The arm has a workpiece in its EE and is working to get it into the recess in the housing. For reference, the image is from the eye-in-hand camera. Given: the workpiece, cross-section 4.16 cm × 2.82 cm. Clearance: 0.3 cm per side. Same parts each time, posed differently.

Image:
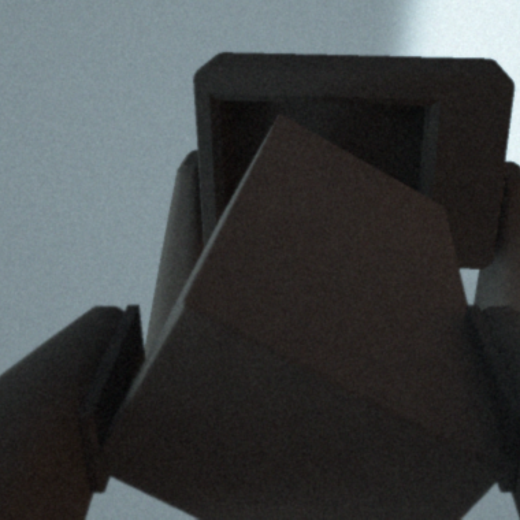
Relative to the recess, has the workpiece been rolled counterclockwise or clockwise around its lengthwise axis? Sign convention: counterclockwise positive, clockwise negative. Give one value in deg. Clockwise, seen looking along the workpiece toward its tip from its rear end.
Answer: -29

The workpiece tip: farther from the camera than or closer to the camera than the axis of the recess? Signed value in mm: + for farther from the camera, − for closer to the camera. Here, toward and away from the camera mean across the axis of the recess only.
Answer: +4.9

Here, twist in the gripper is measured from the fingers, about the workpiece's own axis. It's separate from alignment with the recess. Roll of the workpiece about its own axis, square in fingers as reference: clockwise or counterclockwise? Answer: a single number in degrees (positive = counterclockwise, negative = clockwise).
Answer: -29

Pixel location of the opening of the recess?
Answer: (321,176)

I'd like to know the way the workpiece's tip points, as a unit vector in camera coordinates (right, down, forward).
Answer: [0.10, -0.38, 0.92]

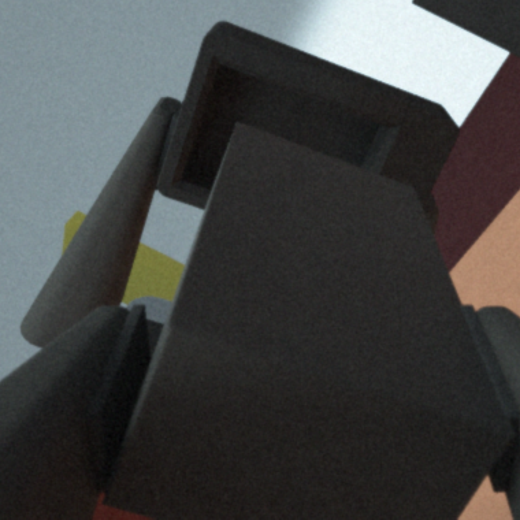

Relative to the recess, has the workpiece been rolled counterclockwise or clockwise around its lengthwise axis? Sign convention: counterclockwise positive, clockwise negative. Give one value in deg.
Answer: -1

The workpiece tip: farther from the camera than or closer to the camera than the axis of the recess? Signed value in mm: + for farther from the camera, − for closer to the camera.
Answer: +1.9

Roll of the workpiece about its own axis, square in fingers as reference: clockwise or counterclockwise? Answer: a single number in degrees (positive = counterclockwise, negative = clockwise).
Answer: -21

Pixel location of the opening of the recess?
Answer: (283,156)

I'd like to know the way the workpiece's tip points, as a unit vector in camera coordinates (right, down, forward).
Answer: [0.00, -0.39, 0.92]

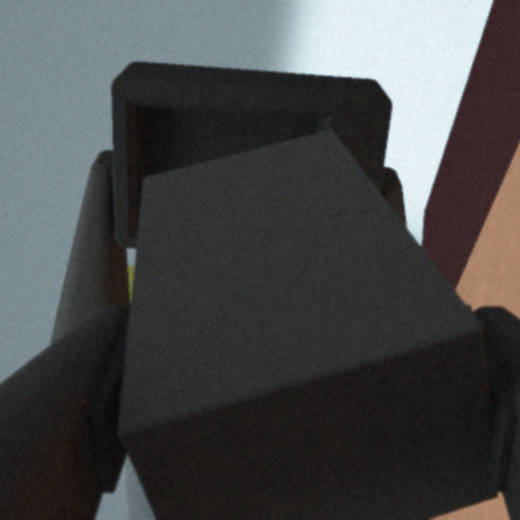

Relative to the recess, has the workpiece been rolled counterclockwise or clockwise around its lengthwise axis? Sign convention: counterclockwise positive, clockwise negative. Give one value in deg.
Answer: +16

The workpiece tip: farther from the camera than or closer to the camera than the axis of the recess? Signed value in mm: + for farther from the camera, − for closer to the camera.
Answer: -3.0

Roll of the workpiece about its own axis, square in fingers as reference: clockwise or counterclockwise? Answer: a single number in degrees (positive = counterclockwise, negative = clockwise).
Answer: +11

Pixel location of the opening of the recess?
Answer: (227,177)

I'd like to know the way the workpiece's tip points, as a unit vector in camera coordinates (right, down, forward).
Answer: [-0.19, -0.38, 0.90]
